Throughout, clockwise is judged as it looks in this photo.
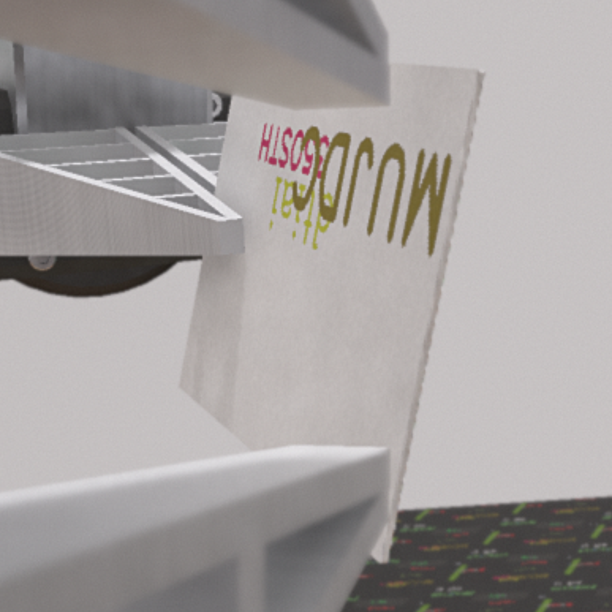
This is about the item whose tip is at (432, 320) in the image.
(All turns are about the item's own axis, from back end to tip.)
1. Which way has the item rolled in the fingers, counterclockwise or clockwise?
Clockwise
